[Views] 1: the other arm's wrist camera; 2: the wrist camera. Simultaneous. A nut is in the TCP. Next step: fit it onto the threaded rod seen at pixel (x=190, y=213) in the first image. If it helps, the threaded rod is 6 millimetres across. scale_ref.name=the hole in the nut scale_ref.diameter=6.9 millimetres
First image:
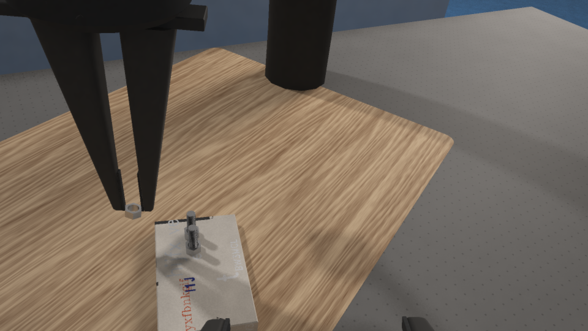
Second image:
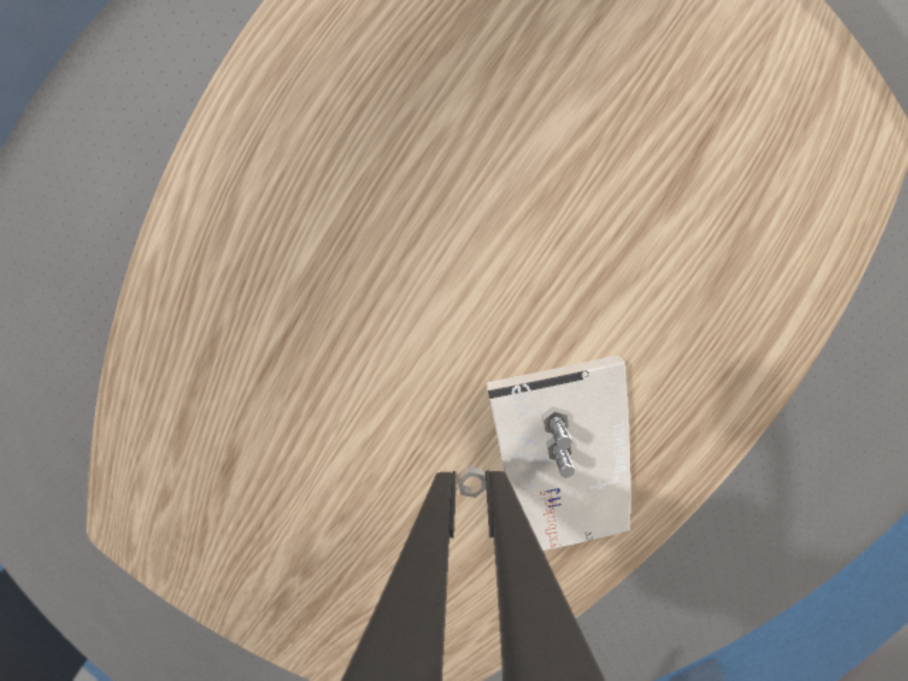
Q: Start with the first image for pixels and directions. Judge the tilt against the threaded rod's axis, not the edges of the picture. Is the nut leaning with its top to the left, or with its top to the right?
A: Top to the right
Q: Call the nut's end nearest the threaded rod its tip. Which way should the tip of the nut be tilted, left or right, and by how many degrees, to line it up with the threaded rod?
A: Right, 9 degrees
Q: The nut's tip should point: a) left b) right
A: b
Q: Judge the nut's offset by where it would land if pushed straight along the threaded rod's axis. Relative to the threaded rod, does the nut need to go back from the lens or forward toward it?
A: Back from the lens, 1.9 mm.
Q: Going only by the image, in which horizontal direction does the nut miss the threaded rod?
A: Leftward
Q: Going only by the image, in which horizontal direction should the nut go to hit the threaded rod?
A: Rightward
